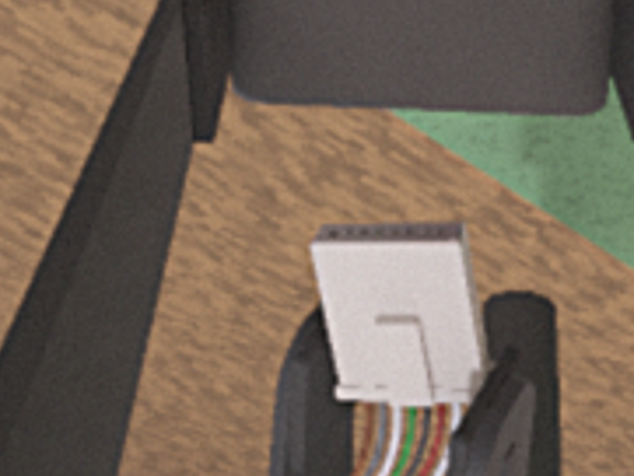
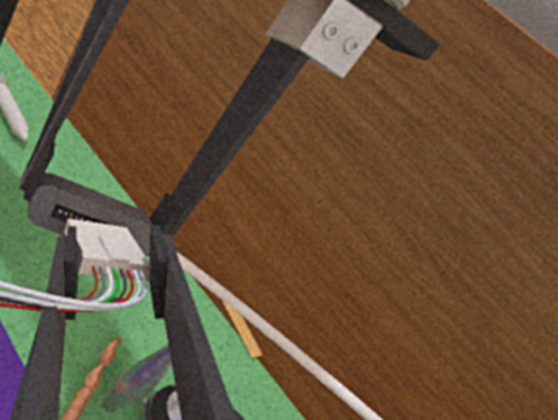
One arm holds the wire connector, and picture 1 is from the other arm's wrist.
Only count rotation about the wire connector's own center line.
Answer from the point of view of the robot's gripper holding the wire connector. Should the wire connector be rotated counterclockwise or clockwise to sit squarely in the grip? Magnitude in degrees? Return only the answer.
17° counterclockwise
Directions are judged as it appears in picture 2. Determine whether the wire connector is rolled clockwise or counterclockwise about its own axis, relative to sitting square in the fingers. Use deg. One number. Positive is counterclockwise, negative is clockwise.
-17
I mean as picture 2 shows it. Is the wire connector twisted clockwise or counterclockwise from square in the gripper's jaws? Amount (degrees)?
17° clockwise
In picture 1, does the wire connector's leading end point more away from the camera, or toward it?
toward
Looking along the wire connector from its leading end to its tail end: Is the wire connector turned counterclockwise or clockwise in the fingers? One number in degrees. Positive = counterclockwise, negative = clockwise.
+17
